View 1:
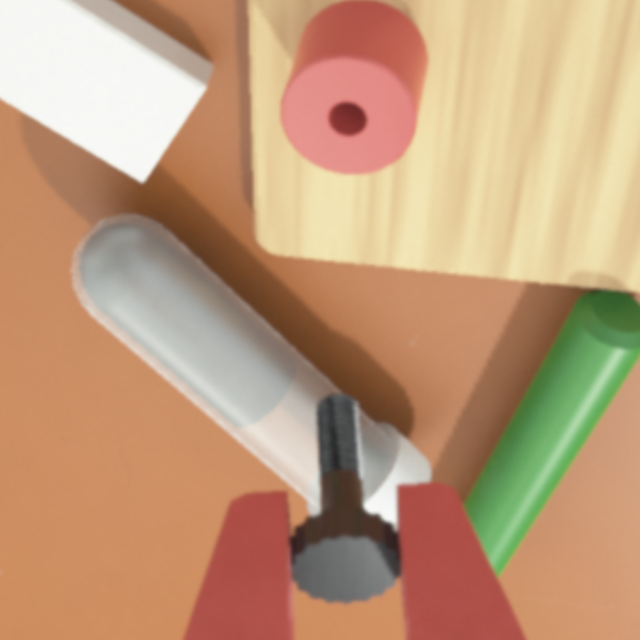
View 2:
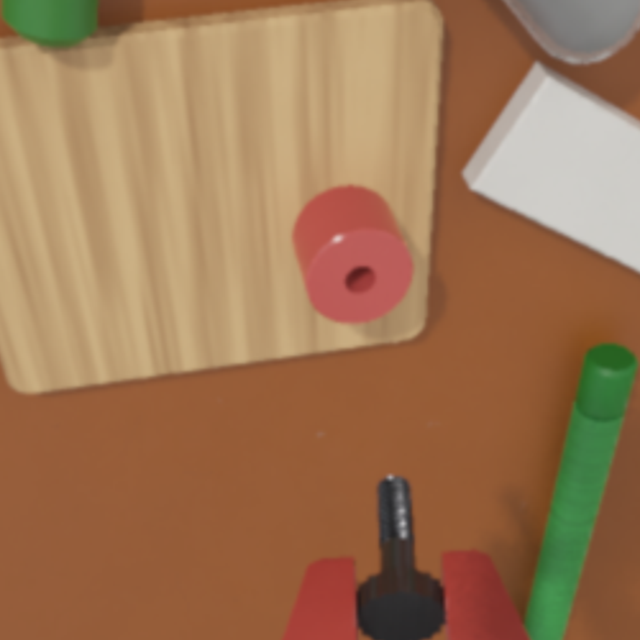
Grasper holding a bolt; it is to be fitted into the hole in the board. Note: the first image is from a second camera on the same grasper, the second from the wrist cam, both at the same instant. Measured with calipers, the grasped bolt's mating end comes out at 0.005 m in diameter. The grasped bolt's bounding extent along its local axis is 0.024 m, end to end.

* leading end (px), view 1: (336, 407)
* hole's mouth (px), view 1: (347, 119)
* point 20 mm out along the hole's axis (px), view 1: (325, 206)
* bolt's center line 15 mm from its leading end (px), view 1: (342, 505)
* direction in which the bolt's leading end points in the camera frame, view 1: [0.01, -0.78, 0.63]
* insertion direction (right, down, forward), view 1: [0.20, -0.77, 0.61]
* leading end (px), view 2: (393, 486)
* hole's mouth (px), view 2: (360, 279)
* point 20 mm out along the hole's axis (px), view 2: (385, 348)
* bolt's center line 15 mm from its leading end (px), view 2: (398, 566)
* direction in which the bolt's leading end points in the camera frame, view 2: [0.01, -0.78, 0.63]
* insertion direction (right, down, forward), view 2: [-0.18, -0.76, 0.63]
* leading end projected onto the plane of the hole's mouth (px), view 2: (323, 273)
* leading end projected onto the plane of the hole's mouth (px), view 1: (393, 137)
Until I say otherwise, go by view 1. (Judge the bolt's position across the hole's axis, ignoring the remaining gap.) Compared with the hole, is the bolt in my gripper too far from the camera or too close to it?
It's too far from the camera.
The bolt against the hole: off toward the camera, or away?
away
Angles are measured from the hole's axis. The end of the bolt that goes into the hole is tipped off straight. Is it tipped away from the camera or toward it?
away
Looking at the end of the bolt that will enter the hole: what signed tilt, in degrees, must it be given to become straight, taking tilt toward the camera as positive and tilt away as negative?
2°
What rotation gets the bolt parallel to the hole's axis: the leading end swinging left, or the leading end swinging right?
right
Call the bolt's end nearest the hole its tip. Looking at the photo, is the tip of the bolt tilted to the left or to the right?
To the left.
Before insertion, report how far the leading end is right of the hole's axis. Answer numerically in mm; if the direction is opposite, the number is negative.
6.9
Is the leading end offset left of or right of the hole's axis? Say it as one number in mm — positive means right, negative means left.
6.9
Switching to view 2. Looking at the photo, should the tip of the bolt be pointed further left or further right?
It should be pointed further left.
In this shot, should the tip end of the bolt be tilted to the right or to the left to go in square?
It should be tilted to the left.
